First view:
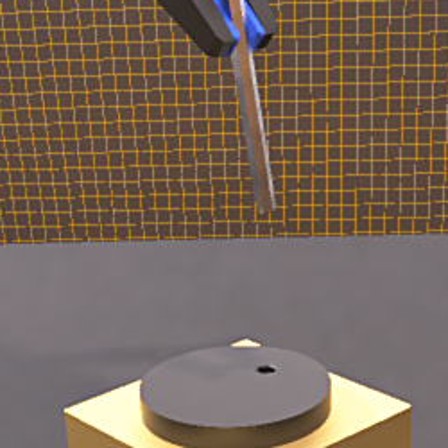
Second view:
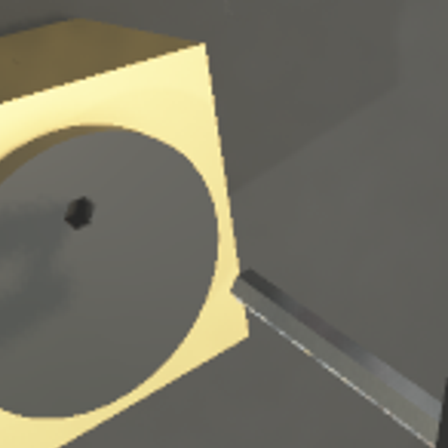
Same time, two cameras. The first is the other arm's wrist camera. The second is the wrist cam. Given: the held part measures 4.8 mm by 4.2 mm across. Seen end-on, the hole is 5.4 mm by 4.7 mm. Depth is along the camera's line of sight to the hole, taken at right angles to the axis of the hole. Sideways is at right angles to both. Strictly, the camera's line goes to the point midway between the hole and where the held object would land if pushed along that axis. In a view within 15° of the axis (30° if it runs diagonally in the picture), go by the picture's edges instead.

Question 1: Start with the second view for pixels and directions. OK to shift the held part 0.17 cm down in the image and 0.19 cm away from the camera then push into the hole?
No. That move goes the wrong way. Tilt the held part's back end 6° up in the image and 8° towards the camera, pivoting on its tip. Move the held part 0.17 cm down in the image and 0.19 cm towards the camera. Then push it straight in.

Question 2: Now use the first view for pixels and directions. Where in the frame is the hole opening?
[266, 369]

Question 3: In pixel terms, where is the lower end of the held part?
[266, 210]

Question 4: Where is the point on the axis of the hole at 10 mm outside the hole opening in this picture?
[264, 333]

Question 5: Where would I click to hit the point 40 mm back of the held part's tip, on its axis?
[240, 44]

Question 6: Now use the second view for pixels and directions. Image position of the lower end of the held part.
[242, 283]

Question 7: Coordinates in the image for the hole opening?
[81, 212]

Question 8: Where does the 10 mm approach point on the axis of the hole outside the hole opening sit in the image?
[109, 228]

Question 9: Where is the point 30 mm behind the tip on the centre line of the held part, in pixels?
[398, 397]

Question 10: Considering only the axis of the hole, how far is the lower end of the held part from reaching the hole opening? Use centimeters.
4.32 cm

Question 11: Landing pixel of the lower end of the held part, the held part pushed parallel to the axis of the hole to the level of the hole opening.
[95, 208]

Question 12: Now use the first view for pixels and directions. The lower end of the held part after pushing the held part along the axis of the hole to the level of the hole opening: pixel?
[272, 372]

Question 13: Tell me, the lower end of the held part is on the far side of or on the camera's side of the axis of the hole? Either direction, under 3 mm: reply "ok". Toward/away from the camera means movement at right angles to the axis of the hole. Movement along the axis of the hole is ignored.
ok

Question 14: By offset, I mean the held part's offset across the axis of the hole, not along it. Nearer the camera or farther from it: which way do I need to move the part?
Farther from it.

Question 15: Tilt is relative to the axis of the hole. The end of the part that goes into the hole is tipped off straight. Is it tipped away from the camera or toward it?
away

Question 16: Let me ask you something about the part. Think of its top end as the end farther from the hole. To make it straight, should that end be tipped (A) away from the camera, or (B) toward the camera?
A
